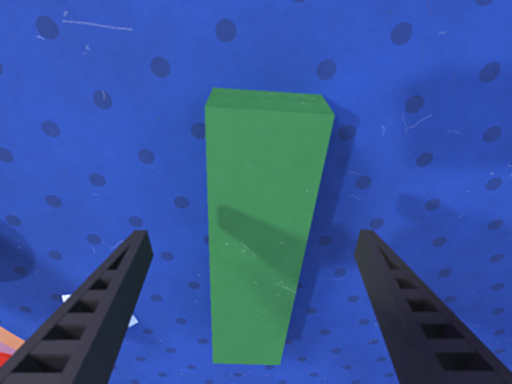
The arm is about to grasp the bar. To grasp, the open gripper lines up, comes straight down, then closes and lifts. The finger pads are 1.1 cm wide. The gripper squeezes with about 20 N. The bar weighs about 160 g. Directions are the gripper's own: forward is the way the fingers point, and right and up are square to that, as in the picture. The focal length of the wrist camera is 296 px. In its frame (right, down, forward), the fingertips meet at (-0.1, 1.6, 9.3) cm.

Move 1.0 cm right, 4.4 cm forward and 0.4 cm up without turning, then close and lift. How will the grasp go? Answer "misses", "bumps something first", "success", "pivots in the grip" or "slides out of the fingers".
success

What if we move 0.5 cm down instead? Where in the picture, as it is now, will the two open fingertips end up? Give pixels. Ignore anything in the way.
(153, 254) and (353, 254)

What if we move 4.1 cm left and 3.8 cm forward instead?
(79, 180) and (234, 180)

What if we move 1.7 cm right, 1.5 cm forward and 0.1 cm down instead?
(209, 215) and (390, 215)

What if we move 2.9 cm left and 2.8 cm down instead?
(86, 299) and (263, 298)

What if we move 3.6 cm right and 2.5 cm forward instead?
(262, 197) and (430, 197)

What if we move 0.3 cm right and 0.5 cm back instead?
(157, 253) and (372, 253)

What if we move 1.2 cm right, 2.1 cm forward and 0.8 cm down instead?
(200, 220) and (367, 220)
